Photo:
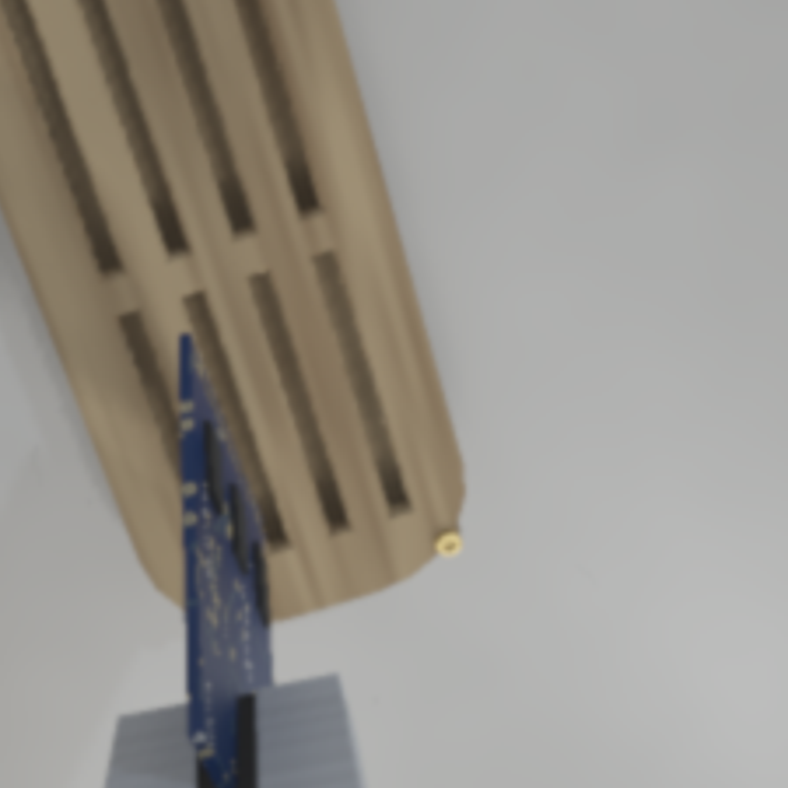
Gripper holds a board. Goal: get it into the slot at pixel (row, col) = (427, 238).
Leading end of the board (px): (223, 433)
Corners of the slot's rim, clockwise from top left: (181, 298), (203, 291), (290, 546), (270, 552)
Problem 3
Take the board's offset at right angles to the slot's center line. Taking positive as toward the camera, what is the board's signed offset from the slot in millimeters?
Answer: +8.0 mm
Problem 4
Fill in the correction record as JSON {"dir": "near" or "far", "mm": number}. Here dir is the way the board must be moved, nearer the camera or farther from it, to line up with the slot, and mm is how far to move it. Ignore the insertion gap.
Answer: {"dir": "far", "mm": 8.0}
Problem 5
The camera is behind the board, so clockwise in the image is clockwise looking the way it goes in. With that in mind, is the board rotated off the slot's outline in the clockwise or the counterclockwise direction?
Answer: It's rotated off in the clockwise direction.
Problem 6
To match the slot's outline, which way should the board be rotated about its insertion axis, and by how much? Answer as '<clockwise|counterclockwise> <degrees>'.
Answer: counterclockwise 2
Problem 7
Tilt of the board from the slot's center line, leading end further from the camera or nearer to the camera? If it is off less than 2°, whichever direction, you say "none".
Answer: Nearer
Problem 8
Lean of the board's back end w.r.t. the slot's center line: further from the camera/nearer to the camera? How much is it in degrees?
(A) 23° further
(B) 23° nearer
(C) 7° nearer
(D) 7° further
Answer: A
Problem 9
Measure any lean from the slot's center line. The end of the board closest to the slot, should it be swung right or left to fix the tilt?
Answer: It should be swung left.
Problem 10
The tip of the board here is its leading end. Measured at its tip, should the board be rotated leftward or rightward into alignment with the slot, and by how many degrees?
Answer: Leftward, 5°
